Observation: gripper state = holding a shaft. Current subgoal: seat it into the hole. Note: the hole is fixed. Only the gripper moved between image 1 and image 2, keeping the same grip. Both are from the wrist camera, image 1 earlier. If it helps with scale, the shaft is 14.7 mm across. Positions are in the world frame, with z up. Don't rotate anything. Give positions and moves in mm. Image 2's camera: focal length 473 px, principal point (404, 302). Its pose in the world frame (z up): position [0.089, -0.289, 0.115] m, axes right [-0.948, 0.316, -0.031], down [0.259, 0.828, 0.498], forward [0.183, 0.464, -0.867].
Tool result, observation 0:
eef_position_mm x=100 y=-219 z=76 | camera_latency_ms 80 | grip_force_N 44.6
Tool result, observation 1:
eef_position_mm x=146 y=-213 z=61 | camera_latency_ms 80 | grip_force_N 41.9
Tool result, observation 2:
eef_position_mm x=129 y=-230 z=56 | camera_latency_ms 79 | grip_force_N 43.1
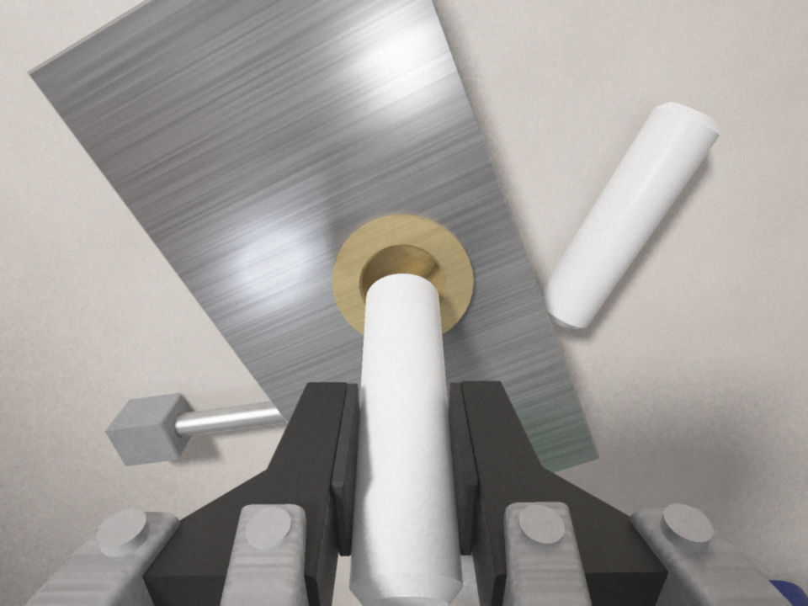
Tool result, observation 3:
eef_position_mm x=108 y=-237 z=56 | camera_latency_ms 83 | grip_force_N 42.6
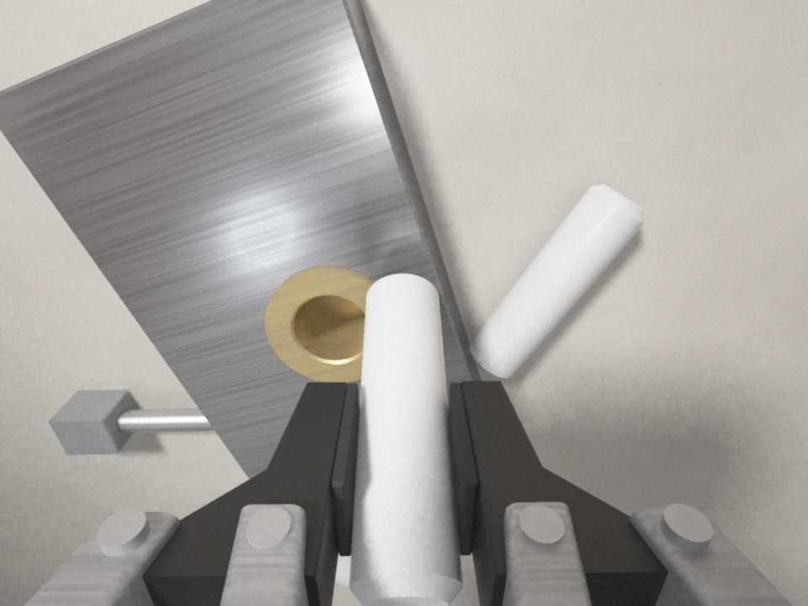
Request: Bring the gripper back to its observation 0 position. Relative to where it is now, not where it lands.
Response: x=-8 y=18 z=20
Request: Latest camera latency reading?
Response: 83 ms
